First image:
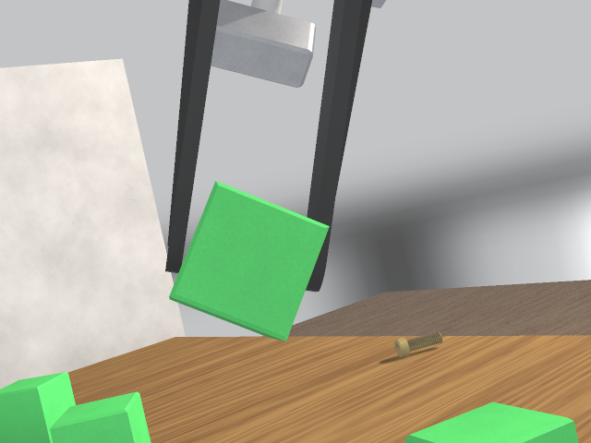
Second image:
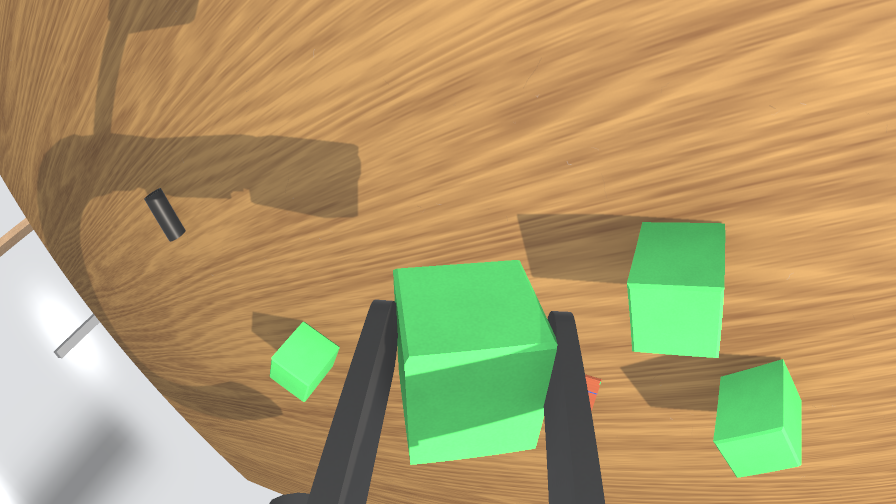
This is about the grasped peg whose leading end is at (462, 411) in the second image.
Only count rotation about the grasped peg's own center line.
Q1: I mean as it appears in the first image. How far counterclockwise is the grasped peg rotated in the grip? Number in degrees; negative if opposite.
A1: -14
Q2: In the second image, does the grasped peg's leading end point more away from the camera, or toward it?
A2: Away
